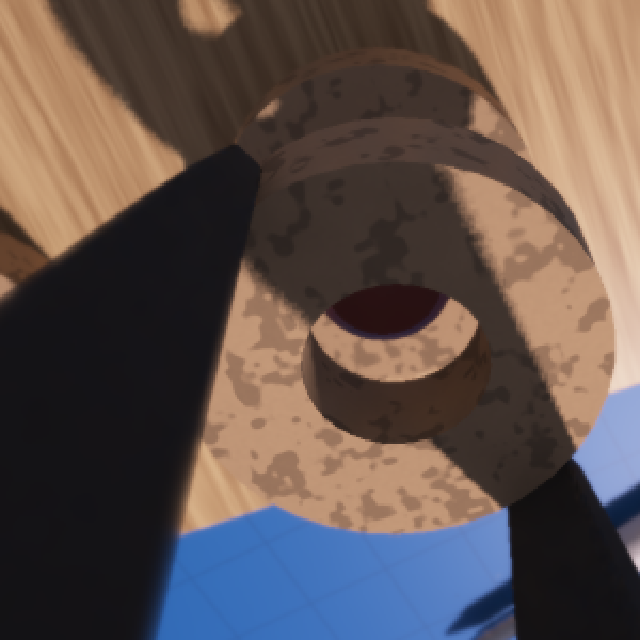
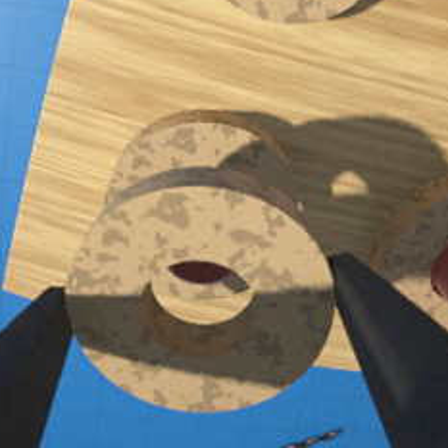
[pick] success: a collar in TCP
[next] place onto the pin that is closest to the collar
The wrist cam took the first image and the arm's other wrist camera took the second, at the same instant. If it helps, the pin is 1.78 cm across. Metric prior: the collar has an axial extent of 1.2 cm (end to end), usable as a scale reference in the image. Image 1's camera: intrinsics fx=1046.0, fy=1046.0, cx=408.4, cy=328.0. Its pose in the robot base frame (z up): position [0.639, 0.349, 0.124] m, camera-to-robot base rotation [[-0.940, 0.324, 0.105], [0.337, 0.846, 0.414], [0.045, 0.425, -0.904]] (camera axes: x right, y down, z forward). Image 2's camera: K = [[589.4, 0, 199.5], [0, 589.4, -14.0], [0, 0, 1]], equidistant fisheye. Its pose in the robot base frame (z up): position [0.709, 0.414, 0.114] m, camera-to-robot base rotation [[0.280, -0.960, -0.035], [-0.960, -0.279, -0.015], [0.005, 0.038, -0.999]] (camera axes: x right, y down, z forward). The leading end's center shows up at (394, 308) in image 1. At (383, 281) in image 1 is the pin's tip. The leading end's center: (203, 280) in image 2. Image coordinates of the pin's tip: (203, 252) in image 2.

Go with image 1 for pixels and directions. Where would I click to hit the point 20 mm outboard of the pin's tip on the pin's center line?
(388, 353)
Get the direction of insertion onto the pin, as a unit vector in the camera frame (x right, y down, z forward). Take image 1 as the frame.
[-0.05, -0.42, 0.90]
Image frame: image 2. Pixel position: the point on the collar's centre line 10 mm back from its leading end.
(199, 304)
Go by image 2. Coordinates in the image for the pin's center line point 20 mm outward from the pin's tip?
(204, 305)
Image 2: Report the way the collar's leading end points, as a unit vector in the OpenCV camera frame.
[0.07, 0.03, 1.00]
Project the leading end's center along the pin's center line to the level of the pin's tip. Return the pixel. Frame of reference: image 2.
(202, 257)
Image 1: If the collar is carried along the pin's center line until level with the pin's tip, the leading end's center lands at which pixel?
(391, 277)
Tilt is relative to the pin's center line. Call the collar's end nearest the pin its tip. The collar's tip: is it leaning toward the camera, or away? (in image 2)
away
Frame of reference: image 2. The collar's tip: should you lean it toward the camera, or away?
toward
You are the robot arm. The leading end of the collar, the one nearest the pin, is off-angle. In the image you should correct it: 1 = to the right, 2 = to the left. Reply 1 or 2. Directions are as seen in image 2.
2
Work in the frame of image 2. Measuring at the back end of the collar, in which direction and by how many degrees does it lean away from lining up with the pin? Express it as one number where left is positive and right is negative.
+4°
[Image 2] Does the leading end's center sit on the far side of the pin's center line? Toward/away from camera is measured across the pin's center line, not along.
yes
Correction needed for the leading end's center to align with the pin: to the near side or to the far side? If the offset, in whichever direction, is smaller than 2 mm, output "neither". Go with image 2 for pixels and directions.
neither
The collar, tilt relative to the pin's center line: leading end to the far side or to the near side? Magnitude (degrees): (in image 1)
6 degrees to the near side
